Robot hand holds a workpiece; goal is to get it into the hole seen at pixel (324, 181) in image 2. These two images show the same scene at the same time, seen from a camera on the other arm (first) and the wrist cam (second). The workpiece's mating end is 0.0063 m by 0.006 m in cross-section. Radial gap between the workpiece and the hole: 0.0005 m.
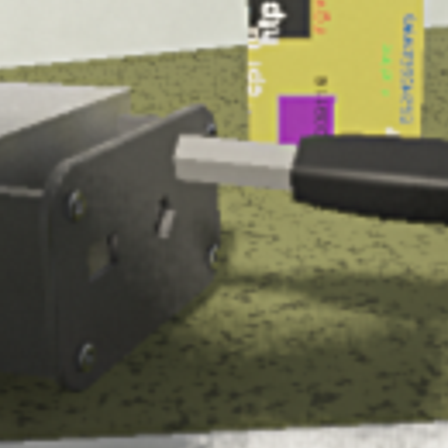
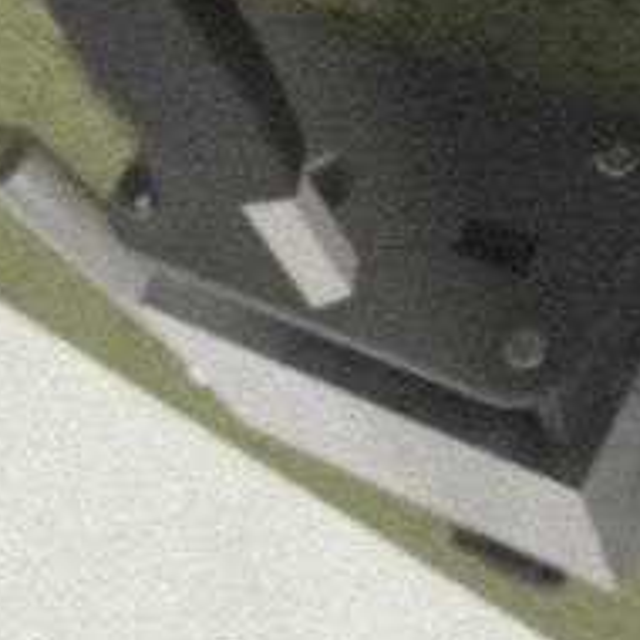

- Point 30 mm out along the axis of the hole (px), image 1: [348, 234]
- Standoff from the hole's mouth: 7.9 mm
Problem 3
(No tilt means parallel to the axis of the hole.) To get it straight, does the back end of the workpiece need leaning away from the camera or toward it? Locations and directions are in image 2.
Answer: Toward the camera
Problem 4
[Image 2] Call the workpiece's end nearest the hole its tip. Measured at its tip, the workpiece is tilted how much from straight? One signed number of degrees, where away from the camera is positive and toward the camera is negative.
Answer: -7.2°
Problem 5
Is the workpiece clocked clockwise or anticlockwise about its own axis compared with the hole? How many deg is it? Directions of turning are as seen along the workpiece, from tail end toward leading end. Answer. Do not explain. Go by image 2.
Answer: 22.7° anticlockwise
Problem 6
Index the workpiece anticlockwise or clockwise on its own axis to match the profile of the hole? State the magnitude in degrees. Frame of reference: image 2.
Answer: 22.7° clockwise
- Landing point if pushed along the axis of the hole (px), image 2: [352, 316]
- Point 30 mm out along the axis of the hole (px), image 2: [222, 10]
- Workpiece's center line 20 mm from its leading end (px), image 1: [318, 170]
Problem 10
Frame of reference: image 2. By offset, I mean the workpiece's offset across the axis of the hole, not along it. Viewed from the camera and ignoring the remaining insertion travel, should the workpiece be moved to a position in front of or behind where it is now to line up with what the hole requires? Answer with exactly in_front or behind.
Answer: behind
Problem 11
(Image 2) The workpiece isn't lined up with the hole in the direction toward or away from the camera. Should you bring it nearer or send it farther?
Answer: Farther
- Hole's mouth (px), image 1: [163, 217]
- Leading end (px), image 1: [180, 157]
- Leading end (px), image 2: [329, 279]
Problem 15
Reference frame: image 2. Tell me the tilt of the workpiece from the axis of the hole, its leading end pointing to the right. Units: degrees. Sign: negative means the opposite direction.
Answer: 1.1
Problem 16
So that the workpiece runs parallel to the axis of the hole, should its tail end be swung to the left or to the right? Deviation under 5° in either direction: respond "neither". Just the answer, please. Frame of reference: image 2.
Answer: neither
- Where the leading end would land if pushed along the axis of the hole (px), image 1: [130, 153]
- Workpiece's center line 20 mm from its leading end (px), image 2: [243, 153]
